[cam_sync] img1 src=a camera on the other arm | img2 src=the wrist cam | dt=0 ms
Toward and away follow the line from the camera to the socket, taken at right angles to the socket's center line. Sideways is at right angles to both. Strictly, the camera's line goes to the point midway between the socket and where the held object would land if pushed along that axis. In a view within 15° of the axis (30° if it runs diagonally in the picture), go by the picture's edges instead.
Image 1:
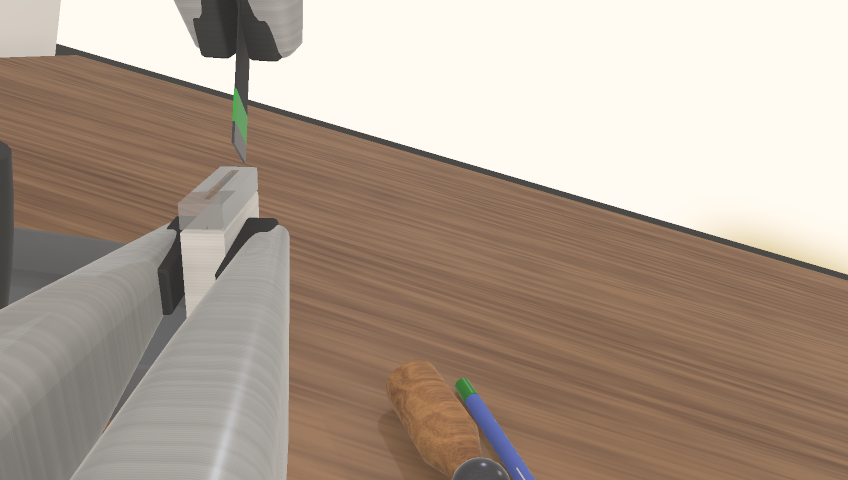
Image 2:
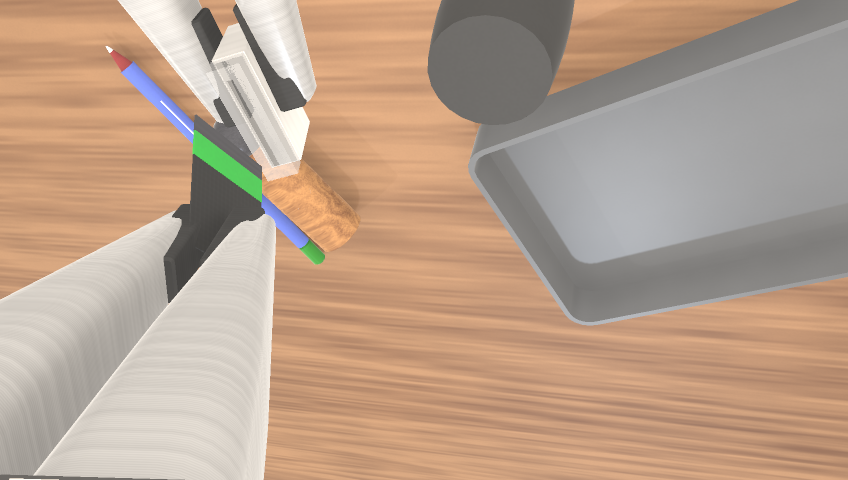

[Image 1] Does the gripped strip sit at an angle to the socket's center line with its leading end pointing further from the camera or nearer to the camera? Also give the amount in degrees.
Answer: nearer, 21°

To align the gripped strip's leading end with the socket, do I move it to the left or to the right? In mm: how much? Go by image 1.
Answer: left, 3.7 mm

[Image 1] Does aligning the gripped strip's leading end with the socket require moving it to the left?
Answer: yes

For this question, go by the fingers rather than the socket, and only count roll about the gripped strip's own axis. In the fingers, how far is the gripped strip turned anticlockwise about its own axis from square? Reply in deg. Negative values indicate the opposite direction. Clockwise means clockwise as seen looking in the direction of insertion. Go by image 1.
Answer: 27

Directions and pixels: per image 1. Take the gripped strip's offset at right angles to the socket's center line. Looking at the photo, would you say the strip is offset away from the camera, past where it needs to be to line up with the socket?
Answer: No

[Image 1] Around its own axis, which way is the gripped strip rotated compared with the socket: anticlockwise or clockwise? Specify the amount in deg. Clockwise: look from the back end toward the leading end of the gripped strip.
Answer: anticlockwise, 7°

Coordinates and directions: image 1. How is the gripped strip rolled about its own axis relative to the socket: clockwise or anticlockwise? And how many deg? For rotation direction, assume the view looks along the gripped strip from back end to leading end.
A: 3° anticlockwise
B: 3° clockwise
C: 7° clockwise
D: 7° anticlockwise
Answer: D

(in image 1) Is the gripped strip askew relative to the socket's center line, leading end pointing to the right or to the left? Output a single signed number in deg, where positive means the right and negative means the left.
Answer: -5

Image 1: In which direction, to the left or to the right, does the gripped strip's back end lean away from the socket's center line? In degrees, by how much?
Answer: right, 5°

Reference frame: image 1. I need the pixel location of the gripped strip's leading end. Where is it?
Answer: [239, 153]

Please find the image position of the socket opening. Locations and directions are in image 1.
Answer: [221, 183]

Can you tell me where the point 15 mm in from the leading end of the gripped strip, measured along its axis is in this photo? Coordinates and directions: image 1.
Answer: [242, 79]

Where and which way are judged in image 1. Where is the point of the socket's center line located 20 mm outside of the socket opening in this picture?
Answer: [215, 82]

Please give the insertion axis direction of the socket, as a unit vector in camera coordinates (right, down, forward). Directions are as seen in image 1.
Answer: [-0.03, 0.95, 0.32]

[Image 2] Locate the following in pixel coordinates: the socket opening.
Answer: [254, 126]

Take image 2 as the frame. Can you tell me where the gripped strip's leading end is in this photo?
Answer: [230, 142]

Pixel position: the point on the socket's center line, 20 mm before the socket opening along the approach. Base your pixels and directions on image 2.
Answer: [236, 177]

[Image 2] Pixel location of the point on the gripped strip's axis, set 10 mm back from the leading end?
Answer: [229, 179]

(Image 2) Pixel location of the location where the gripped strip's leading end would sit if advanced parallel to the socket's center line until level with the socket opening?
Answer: [235, 126]

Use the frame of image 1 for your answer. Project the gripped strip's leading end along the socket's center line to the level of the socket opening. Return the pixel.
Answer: [240, 185]
